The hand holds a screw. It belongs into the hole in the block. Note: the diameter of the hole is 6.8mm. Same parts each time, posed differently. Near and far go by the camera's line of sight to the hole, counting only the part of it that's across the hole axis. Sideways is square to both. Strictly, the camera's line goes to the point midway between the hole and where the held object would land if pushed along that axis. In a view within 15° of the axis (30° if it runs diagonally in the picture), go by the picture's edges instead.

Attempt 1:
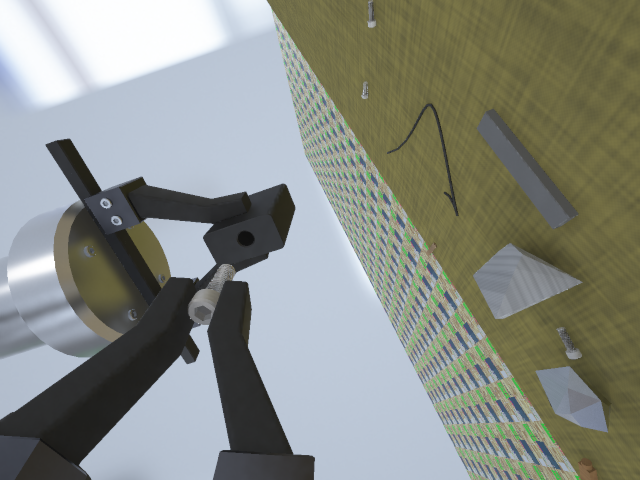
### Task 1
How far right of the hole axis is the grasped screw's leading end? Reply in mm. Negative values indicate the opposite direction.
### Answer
0.0
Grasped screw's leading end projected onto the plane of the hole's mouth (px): (245, 239)
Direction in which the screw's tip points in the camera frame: [0.03, -0.41, 0.91]

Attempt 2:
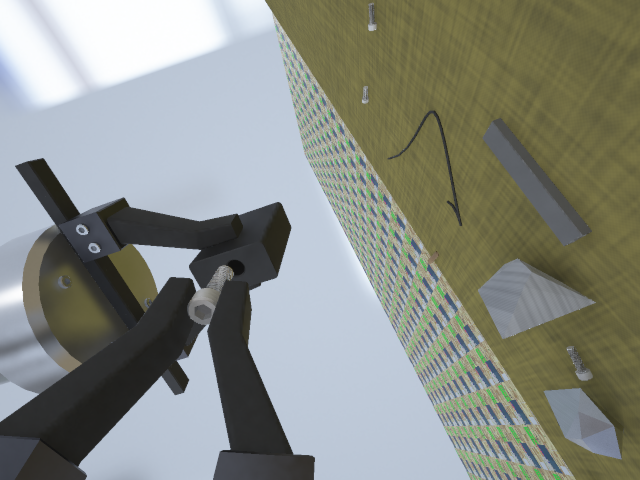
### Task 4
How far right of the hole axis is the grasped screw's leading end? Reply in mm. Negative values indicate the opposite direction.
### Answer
-2.4
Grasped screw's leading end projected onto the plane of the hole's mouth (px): (234, 257)
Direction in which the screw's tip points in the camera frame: [-0.01, -0.37, 0.93]
